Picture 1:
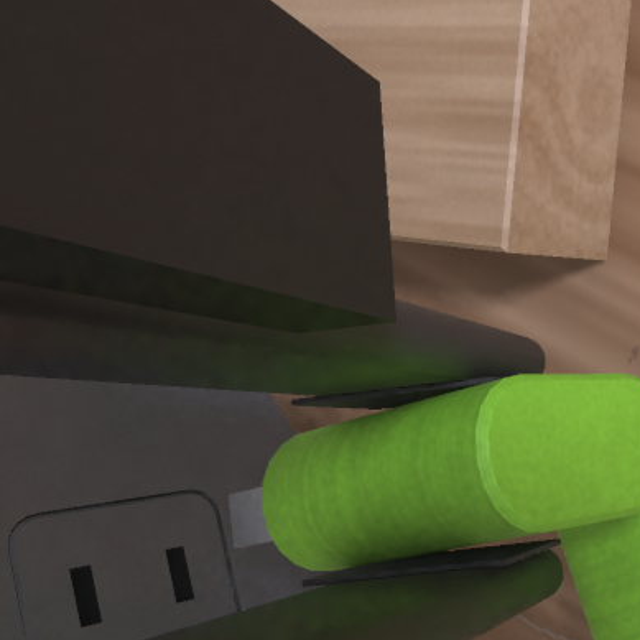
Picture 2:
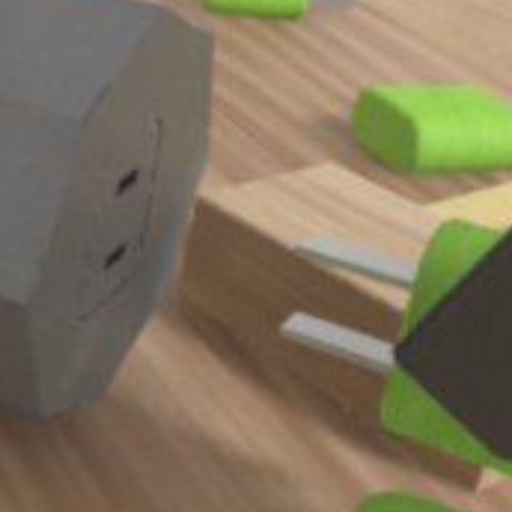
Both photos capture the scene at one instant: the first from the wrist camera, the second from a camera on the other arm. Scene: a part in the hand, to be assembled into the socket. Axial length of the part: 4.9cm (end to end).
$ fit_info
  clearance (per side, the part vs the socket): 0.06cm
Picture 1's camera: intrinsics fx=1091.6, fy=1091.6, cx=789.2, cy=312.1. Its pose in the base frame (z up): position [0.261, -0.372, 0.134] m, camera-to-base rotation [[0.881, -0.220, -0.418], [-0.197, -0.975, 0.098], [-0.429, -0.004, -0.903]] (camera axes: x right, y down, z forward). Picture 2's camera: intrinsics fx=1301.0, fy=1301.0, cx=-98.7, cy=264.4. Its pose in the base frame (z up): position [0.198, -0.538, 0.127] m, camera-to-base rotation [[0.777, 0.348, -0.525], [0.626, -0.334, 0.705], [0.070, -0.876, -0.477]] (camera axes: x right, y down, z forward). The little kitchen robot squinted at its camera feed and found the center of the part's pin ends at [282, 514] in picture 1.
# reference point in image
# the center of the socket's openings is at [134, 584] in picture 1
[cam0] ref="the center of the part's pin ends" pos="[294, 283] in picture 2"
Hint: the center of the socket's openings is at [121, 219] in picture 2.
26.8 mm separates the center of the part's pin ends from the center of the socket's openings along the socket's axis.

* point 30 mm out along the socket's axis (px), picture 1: [287, 529]
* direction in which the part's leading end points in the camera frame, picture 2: [-0.78, -0.31, 0.54]
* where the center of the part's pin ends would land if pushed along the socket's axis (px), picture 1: [148, 564]
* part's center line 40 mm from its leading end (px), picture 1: [526, 460]

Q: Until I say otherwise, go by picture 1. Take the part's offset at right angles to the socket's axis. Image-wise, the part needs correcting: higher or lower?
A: Lower

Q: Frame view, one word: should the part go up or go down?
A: down
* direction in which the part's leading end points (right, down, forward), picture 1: [-0.86, 0.23, 0.45]
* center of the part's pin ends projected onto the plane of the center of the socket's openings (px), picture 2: [124, 228]
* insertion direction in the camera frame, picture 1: [-0.86, 0.32, 0.41]

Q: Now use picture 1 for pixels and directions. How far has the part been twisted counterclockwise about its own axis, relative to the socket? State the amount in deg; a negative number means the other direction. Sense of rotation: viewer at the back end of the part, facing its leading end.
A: -3

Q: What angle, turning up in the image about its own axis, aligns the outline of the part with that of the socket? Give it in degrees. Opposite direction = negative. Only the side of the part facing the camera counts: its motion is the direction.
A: -3

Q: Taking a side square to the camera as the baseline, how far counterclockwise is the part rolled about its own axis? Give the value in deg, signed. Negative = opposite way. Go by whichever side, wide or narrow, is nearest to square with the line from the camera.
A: -4
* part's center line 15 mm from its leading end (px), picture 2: [397, 318]

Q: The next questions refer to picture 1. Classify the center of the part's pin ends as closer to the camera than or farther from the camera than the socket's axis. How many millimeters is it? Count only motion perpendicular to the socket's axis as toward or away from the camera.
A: farther, 2.6 mm

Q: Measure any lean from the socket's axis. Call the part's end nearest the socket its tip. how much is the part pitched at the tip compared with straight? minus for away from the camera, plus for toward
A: -3°

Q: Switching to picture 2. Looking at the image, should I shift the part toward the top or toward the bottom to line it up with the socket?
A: Shift it toward the top of the image.
